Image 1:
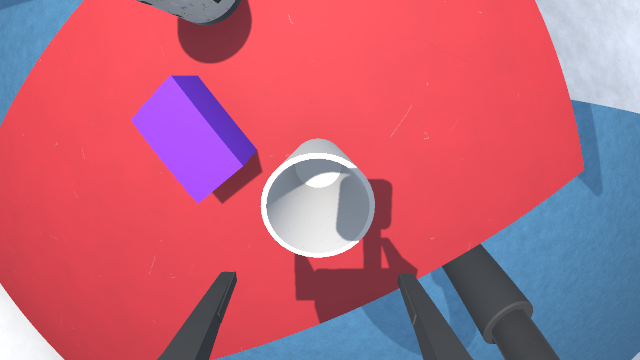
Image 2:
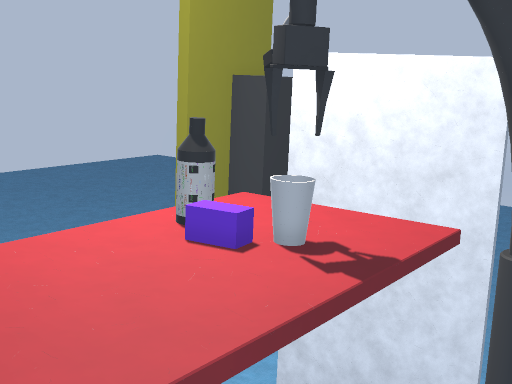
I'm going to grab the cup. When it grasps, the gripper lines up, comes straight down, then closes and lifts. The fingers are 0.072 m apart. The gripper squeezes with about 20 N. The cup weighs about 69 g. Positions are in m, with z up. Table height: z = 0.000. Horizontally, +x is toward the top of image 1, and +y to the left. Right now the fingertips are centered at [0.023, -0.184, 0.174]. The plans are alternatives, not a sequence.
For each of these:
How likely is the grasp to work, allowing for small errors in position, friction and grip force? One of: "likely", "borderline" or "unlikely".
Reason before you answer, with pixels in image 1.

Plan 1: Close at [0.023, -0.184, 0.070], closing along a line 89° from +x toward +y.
Open fingertips: [270, 192] and [365, 193]
Their height above the table: 0.070 m
Way in: a finger hits the cup at [373, 210].
Answer: unlikely

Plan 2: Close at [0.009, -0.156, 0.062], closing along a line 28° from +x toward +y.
Open fingertips: [259, 166] and [304, 240]
Their height above the table: 0.062 m
Way in: clear.
The fingers overlap it by 0.044 m from their tips.
They meet a corner or a slope.
That's too steep for friction to hold.
Answer: unlikely
